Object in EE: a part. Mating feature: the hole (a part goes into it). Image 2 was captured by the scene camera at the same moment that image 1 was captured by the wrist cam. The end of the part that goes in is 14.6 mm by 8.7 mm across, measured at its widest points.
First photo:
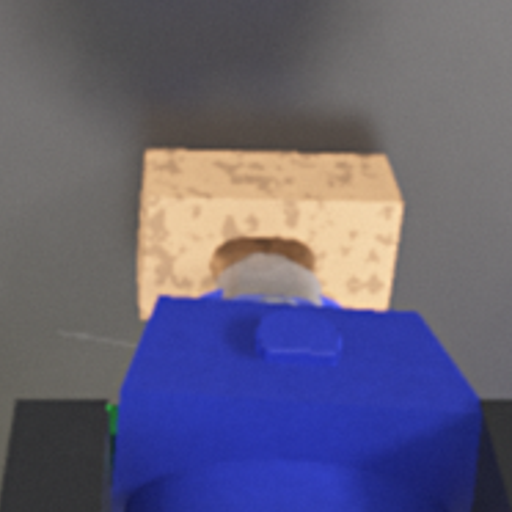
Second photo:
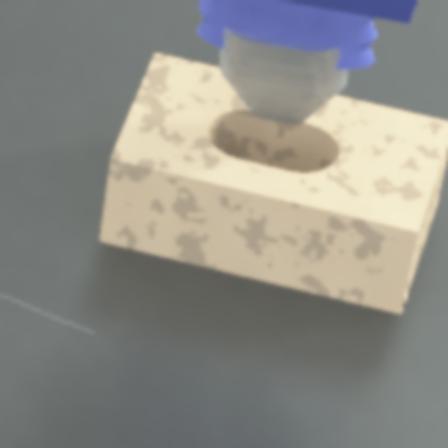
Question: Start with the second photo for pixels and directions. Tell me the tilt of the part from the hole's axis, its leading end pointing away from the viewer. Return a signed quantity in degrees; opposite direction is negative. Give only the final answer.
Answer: 0
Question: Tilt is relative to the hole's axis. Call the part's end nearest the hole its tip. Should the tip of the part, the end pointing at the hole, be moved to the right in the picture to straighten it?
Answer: No
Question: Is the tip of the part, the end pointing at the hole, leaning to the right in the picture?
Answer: Yes
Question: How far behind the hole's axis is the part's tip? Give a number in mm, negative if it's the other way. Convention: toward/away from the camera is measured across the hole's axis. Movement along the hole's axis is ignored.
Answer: 2
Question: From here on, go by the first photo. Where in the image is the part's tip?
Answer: (265, 266)
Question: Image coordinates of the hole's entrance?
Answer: (262, 264)
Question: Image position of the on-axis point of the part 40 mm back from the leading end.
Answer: (286, 482)
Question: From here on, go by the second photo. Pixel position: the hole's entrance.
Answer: (273, 141)
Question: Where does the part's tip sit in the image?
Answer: (280, 111)
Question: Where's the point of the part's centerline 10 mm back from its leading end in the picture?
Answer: (285, 40)
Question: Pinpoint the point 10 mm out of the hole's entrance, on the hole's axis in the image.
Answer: (285, 72)
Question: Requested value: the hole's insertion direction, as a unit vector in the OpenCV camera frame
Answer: [-0.06, 0.67, 0.74]
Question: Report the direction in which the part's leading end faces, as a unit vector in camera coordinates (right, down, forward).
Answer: [0.01, 0.68, 0.73]
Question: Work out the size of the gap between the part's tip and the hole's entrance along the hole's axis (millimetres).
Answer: 3 mm
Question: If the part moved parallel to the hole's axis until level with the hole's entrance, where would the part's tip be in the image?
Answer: (276, 131)
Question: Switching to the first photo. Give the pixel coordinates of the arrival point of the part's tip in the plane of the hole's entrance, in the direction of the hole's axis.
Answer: (263, 253)
